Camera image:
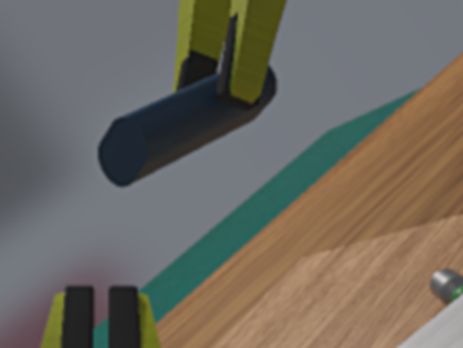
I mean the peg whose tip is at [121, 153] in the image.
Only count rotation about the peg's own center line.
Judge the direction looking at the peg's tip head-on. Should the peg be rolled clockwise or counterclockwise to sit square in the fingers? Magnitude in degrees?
clockwise, 14 degrees
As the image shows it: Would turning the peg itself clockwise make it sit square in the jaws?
yes
